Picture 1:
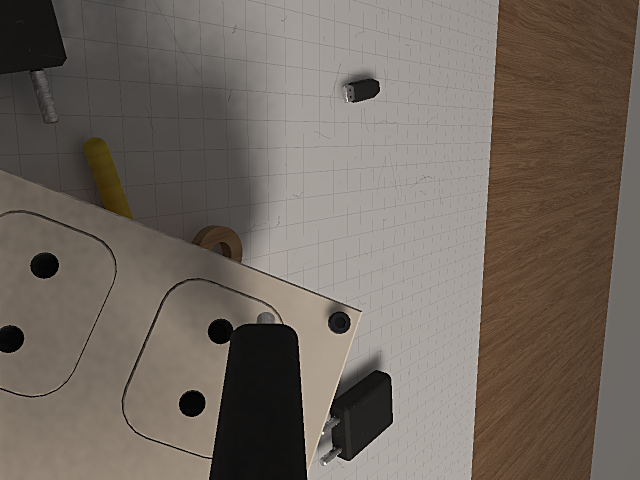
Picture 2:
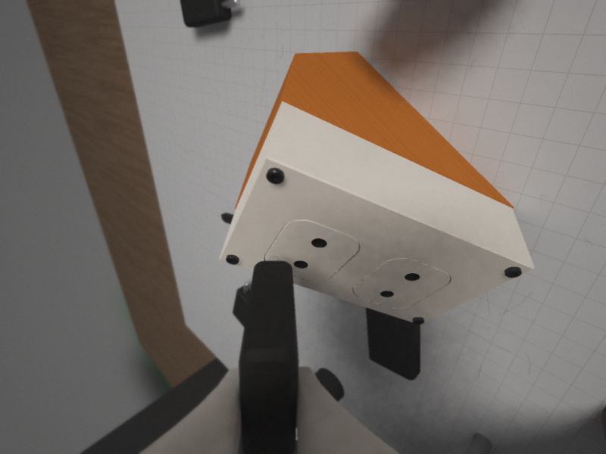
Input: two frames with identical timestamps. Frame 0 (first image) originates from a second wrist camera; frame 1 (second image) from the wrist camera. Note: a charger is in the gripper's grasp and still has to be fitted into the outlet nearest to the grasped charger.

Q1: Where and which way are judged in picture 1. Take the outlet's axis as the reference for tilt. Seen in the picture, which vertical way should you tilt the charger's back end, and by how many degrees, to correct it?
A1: Up, 30°
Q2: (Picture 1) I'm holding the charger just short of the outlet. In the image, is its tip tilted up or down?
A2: Up
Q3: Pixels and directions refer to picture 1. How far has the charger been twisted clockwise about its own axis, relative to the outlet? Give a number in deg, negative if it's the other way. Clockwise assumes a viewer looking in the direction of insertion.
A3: -23
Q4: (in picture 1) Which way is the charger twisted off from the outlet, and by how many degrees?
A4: Counterclockwise, 23°
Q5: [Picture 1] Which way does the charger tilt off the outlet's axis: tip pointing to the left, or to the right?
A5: right
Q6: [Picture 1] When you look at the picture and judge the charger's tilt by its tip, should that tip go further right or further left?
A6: The tip should go further left.
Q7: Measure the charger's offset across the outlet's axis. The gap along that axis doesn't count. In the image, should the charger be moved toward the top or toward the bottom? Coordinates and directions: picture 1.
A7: Bottom
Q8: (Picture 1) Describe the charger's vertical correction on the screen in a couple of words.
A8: Move it down
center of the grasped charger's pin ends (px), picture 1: [265, 355]
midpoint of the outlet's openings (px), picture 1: [206, 366]
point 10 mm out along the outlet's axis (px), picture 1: [208, 368]
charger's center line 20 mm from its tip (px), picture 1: [264, 405]
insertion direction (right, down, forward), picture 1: [-0.23, 0.16, 0.96]
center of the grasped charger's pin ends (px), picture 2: [273, 280]
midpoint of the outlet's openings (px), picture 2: [309, 254]
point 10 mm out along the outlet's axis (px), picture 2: [306, 274]
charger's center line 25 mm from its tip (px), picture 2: [272, 316]
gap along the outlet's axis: 13 mm
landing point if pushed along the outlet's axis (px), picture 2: [279, 254]
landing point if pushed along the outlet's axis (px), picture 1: [258, 354]
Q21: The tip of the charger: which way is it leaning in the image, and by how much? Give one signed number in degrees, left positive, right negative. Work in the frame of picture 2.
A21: 6°
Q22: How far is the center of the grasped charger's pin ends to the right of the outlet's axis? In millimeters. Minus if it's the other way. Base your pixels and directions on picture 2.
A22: -13
